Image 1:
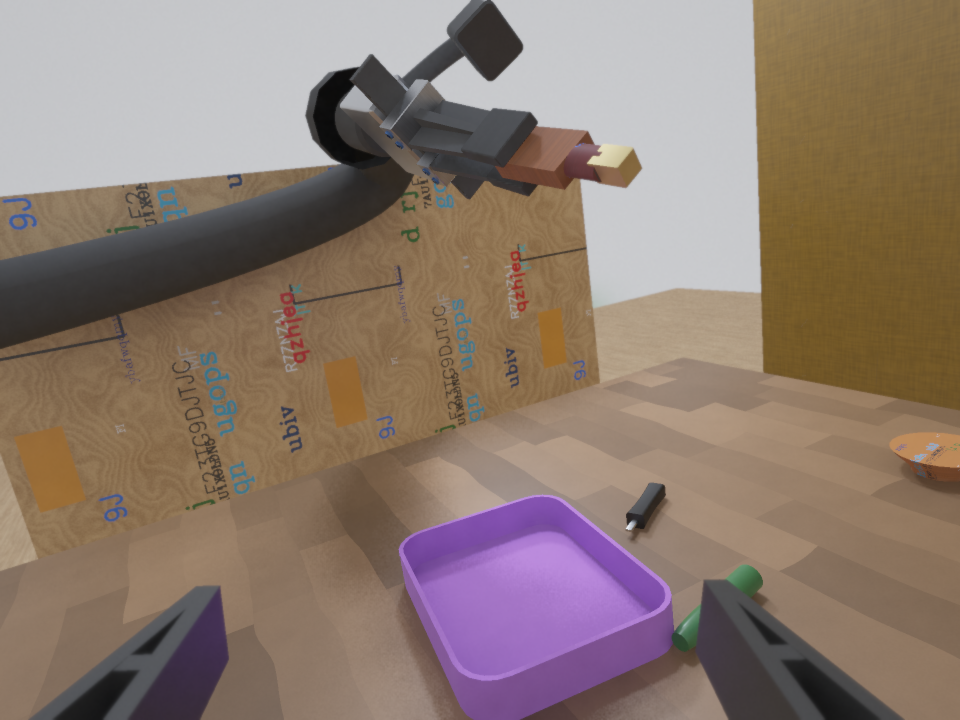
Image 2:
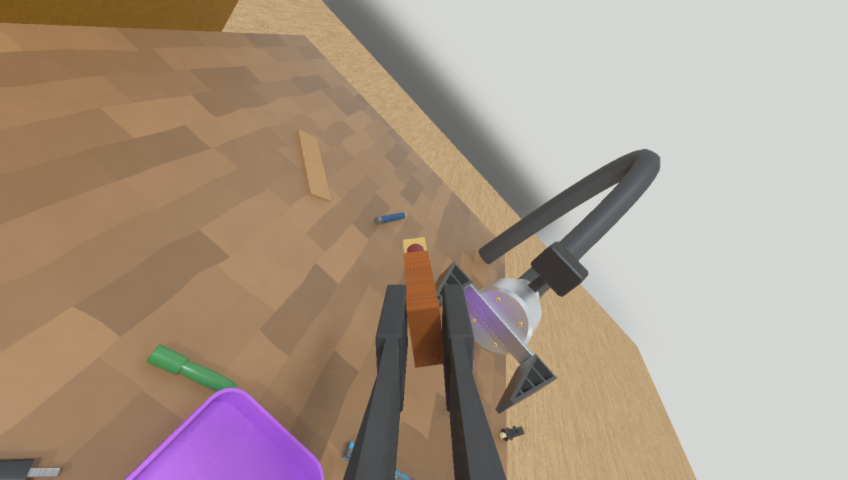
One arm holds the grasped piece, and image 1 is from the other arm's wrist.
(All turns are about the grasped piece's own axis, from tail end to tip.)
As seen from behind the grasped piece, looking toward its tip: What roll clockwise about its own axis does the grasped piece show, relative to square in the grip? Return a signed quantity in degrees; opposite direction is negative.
-6

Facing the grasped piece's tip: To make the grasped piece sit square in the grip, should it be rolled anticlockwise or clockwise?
anticlockwise

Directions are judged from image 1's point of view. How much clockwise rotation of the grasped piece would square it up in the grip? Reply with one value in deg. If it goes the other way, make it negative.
-6
